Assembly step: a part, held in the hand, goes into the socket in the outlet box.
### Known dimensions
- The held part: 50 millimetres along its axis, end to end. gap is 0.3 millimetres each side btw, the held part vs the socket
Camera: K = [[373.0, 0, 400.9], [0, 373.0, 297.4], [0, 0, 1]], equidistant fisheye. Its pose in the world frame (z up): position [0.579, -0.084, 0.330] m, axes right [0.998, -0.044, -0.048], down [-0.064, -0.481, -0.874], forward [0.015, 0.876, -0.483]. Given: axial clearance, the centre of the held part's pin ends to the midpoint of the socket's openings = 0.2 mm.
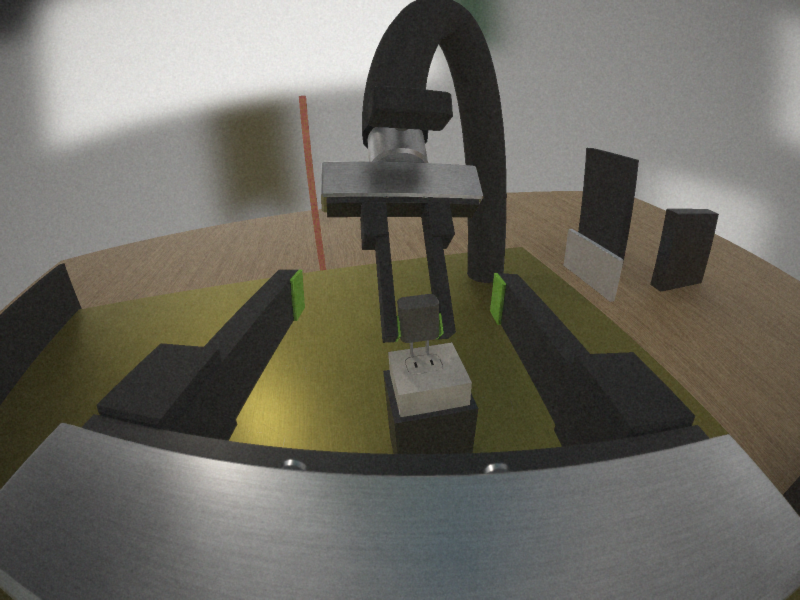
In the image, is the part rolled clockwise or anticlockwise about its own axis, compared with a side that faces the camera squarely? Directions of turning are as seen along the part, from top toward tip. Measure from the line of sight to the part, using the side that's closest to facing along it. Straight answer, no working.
Anticlockwise
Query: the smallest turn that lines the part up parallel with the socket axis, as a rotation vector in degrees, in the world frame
[0, 0, 0]
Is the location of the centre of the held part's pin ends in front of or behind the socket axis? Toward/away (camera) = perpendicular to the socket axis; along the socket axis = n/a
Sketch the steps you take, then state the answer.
Tip at [419, 354], socket at [423, 363]
Gap along the axis ≈ 0.2 mm
Pushed straight in, it lands at [419, 354]
Its miss has a component of 9.0 px away from the viewer
Scale that way ≈ 0.79 px/mm
Offset = 9.0 / 0.79 = 11.4 mm
Answer: Behind
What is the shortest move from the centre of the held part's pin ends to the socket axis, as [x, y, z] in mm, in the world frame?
[2.4, -11.6, 0.0]
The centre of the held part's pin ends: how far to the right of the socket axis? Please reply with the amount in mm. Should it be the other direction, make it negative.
-3.2
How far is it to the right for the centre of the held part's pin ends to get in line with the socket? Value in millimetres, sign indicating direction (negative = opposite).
3.2
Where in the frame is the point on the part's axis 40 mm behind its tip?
[418, 311]
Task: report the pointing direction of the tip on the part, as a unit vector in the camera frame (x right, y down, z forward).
[0.05, 0.87, 0.48]
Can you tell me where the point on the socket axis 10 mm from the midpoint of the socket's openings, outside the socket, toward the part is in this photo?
[423, 353]
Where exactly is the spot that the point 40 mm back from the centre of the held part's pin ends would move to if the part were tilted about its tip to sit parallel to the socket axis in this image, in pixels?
[418, 311]
